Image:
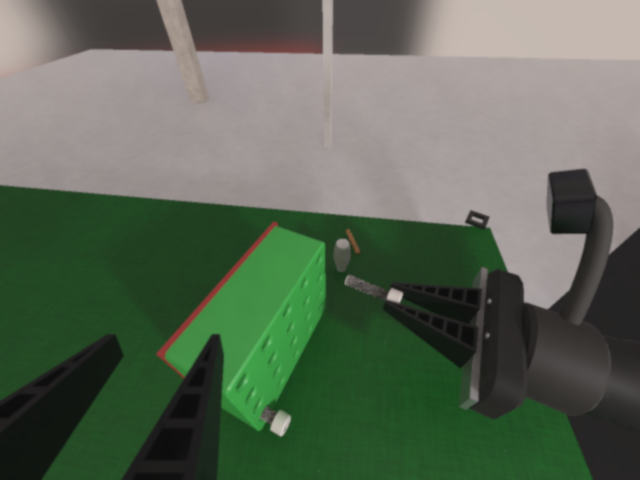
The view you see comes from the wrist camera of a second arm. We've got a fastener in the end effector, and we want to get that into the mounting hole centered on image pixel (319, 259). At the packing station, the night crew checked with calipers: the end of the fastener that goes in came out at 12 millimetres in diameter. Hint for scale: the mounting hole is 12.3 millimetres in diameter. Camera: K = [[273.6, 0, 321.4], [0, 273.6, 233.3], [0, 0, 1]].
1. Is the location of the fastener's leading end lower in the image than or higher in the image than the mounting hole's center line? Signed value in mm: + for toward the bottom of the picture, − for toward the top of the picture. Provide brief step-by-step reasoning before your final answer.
Tip at (347,279), mounting hole at (319,259)
Gap along the axis ≈ 31.6 mm
Pushed straight in, it lands at (320,269)
Its miss has a component of 8.9 px toward the bottom of the picture
Scale that way ≈ 0.94 px/mm
Offset = 8.9 / 0.94 = 9.5 mm
Answer: 9.5
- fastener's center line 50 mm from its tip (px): (393,298)
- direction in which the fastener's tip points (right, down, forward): [-0.88, -0.32, 0.35]
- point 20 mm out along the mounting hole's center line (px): (337,266)
